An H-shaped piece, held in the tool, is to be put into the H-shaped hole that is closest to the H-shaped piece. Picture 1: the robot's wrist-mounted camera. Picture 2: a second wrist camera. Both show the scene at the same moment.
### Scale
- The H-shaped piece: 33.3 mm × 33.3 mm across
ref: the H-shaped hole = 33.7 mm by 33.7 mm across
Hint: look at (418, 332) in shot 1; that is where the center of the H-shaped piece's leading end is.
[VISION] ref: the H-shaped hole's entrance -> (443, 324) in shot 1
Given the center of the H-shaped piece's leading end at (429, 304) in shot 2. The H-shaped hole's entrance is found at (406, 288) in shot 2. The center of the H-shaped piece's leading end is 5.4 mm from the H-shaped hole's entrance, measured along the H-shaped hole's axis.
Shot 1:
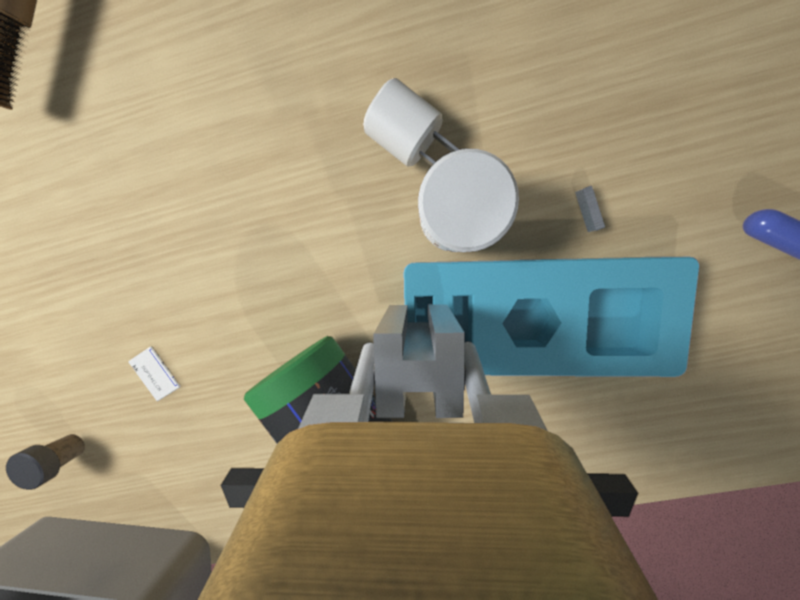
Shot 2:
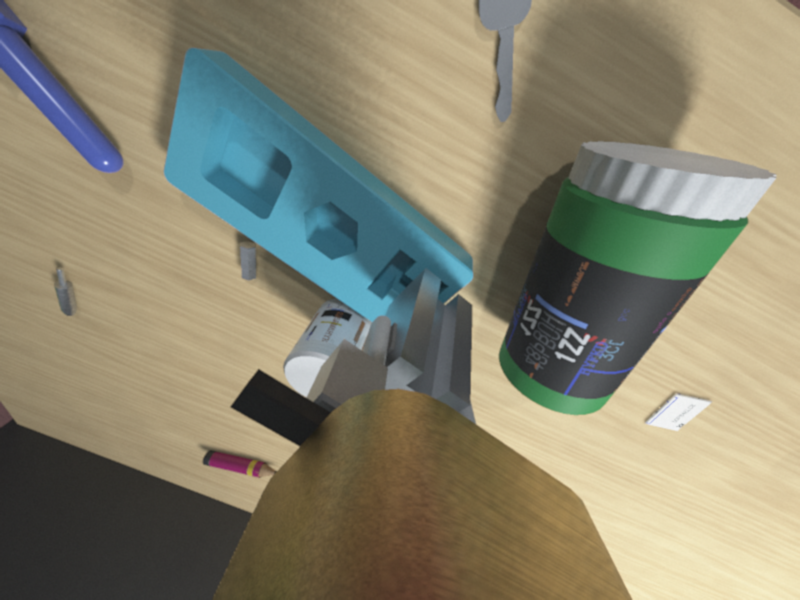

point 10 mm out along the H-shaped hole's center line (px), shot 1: (444, 328)
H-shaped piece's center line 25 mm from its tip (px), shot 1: (418, 345)
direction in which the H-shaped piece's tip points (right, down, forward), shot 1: [0.06, -0.15, 0.99]
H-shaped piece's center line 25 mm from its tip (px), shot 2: (423, 333)
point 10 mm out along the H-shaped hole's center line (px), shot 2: (402, 298)
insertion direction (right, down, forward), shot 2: [0.18, -0.57, 0.80]
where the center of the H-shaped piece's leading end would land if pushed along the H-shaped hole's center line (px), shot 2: (430, 299)
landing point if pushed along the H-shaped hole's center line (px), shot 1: (418, 330)
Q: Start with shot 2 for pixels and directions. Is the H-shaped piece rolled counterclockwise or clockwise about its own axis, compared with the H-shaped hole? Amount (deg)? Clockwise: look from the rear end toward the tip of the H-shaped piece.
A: 0°
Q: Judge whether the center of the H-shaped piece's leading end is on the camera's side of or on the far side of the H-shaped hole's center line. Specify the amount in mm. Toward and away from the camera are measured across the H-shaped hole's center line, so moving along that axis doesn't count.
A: 4 mm to the far side
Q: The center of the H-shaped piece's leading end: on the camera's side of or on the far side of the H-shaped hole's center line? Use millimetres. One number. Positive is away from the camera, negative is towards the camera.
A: 4
